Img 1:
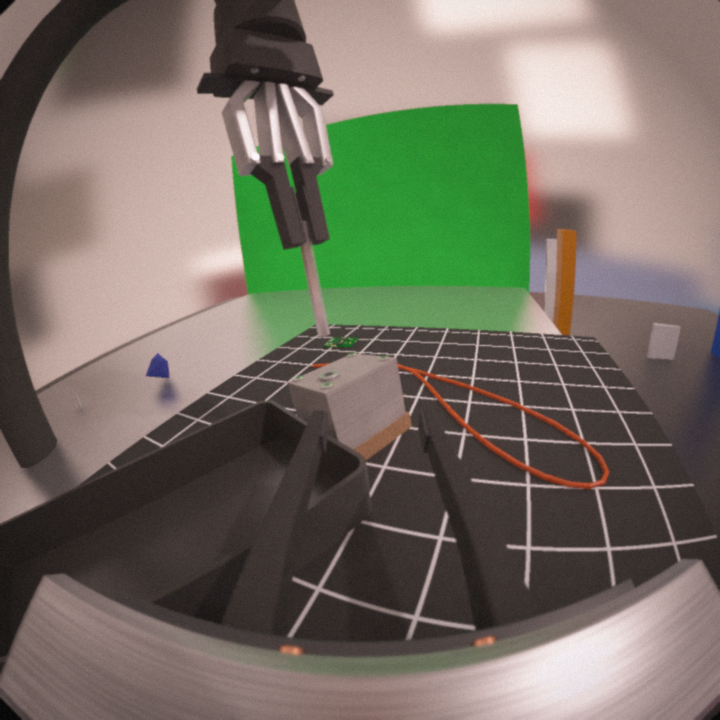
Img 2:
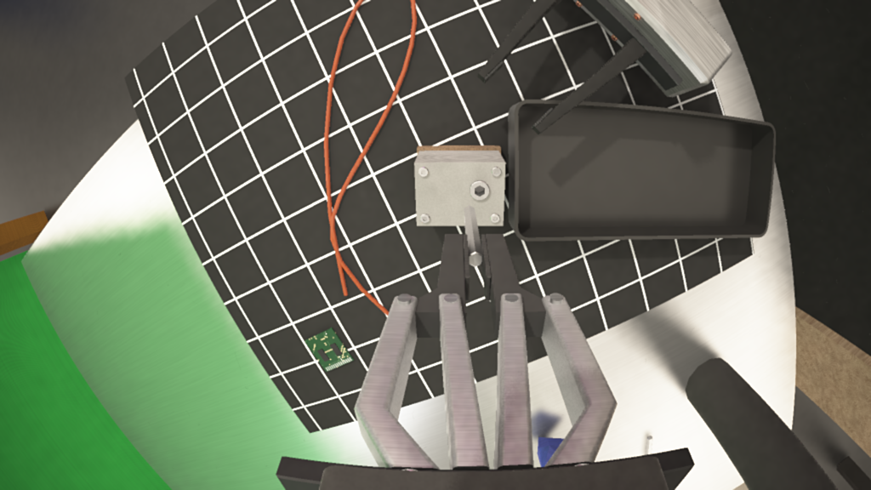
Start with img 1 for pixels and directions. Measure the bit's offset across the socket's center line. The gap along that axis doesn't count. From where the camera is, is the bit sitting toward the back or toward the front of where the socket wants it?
back
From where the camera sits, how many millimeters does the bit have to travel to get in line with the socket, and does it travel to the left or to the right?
3.0 mm, to the left
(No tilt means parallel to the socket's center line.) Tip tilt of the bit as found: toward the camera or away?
As found, the tip is tilted 2° away from the camera.
